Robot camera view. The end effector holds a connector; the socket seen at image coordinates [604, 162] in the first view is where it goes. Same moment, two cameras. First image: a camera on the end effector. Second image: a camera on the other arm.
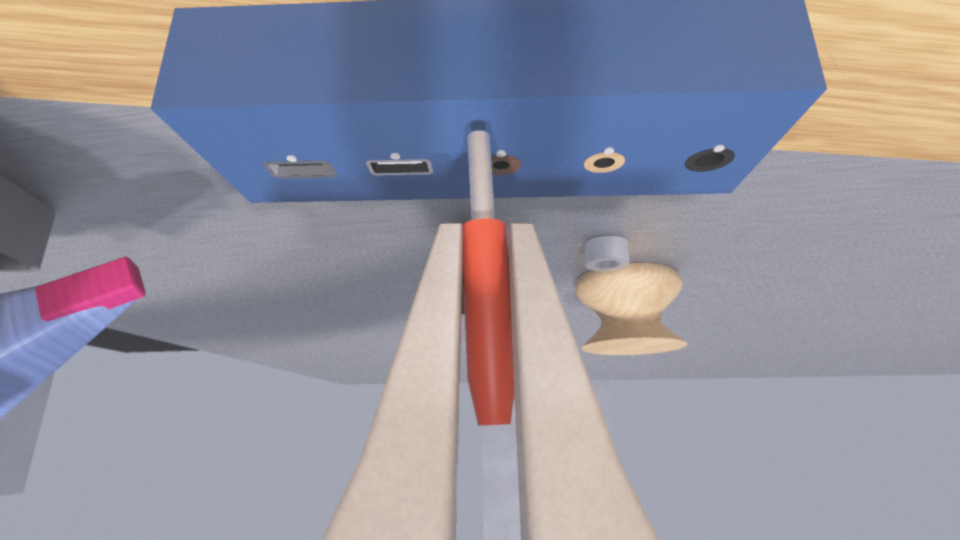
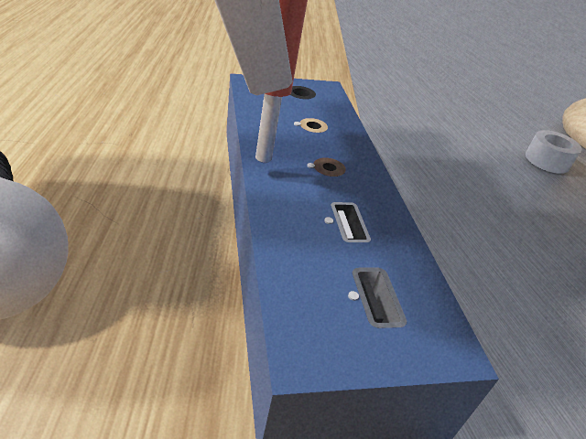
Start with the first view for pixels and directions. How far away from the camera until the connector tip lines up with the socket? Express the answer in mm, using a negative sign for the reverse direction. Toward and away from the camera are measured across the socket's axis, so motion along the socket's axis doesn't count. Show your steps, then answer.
The first view: tip at [478, 133], socket at [604, 162]
The second view: tip at [263, 160], socket at [313, 125]
Let g be the gap along the axis, d the offset away from the first view's camera, and s the offset to the right in the first view
s ≈ -24.0 mm
In the first view it looks -8.0 mm out along the axis: 0.87 g + 0.48 d + 0.06 s = -8.0
In the second view it looks -10.4 mm across the axis (right is positive): 0.93 d - 0.38 s = -10.4
Solving: g = 4.0 mm, d = -21.0 mm
So: +21.0
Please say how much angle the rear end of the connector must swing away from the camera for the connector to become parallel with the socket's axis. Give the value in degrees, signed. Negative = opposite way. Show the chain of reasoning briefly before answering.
If it were straight, the connector would be seen about 57° from end-on
It's seen about 59° from end-on
Its rear end leans 59 - 57 = 2° farther from the camera, so its tip points closer to the camera
So: -2
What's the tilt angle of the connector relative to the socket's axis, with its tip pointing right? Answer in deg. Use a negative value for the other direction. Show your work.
Tip at [478, 133]
50 mm back along its center line: [494, 424]
If it were straight, that would be at [478, 424]
The difference has a component of 14.6 px right
At about 6.59 px/mm, that's 14.6 / 6.59 = 2.2 mm
Its rear end leans asin(2.2 / 50) = 3° that way, so its tip points left
So: -3
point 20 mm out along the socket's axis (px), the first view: [611, 250]
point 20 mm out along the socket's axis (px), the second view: [326, 59]
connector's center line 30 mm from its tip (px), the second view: [282, 33]
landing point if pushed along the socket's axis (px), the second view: [261, 173]
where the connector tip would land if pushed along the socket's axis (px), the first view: [478, 114]
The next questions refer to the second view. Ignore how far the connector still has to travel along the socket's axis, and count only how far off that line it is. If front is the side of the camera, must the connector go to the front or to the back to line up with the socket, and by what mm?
To the back, 29.7 mm.
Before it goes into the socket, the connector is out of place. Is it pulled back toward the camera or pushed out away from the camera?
Pulled back
